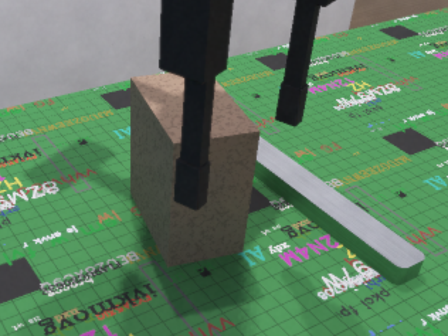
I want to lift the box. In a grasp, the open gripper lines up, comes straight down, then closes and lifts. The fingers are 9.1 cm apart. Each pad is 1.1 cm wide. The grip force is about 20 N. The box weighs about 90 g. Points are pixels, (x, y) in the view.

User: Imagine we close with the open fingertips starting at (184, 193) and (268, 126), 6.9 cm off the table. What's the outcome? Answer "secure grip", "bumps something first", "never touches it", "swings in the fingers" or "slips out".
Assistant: slips out
